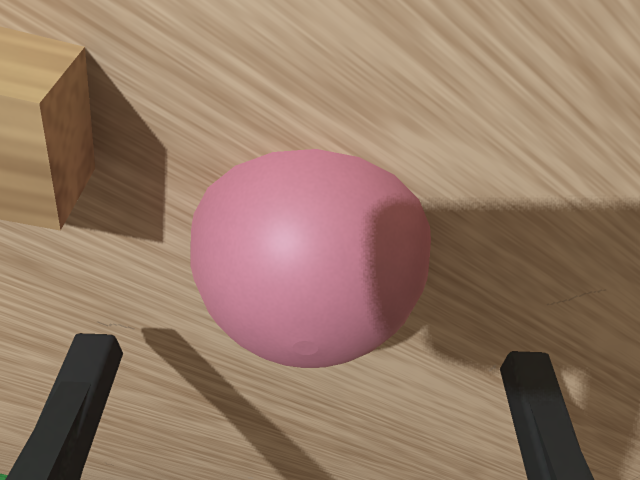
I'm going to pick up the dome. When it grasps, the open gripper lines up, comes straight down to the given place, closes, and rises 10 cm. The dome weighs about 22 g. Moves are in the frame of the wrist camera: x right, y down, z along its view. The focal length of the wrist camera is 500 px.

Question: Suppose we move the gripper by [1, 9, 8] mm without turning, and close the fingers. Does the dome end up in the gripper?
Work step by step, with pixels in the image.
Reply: Open fingertips: [136, 374] and [495, 389]
Their height above the table: 15 mm
Way in: clear.
Between the pads: nothing. They close 9 mm to the side of it.
Answer: No
